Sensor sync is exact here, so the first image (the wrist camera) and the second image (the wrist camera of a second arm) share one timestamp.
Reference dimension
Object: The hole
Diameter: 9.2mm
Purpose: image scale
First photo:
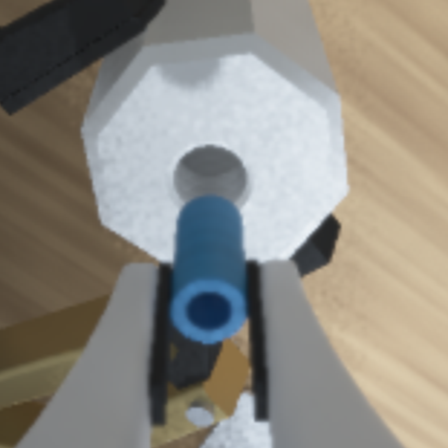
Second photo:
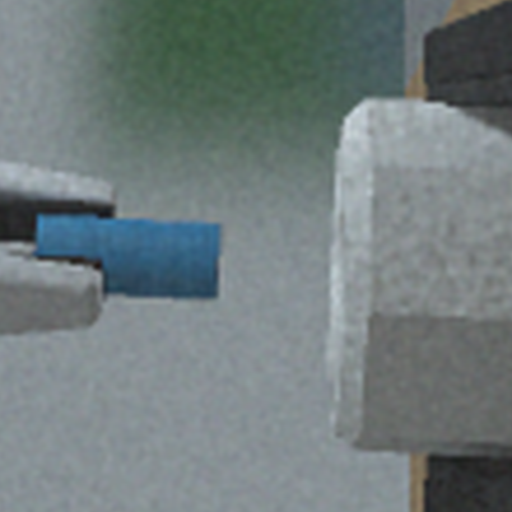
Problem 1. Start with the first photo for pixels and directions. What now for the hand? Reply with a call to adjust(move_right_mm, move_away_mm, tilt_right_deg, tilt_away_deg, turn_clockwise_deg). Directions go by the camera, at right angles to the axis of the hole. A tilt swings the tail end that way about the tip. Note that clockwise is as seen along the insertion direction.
adjust(0.0, 0.0, 0, 0, 0)
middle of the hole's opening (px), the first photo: [210, 181]
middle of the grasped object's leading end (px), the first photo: [209, 225]
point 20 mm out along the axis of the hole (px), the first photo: [209, 263]
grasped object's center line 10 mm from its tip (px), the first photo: [209, 270]
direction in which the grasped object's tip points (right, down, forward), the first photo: [-0.06, -0.44, 0.90]
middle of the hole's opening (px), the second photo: [338, 267]
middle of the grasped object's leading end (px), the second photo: [218, 261]
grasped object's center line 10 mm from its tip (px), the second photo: [115, 257]
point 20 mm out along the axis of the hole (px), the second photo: [130, 257]
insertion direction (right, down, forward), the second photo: [0.99, 0.04, -0.15]
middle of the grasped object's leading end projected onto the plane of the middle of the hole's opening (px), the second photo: [338, 267]
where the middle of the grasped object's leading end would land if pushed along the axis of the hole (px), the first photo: [210, 181]
